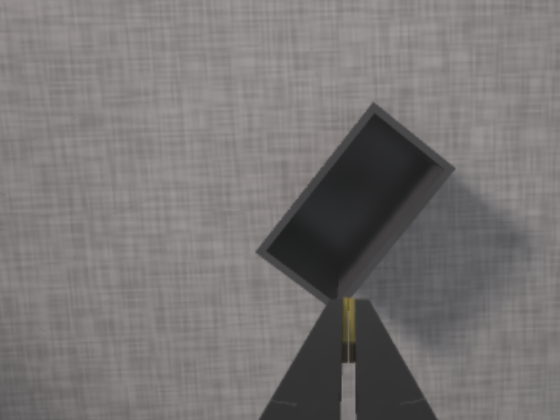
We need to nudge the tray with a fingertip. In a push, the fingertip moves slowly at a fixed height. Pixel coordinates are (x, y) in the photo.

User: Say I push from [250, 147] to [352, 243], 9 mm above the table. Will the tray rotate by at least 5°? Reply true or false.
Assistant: true
